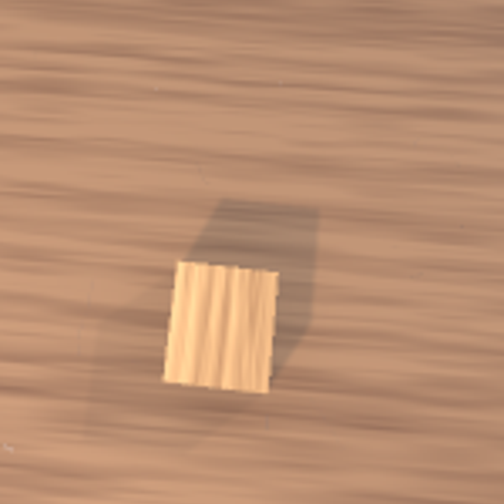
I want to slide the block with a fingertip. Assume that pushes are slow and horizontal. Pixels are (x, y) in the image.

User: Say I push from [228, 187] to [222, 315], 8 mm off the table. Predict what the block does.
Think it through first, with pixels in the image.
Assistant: In the image, it goes mostly down.
The center of mass is at [221, 327].
The push's line passes through the center of mass.
Pushing down, through the center of mass, slides it with almost no turn.
Answer: It slides along with almost no turn.
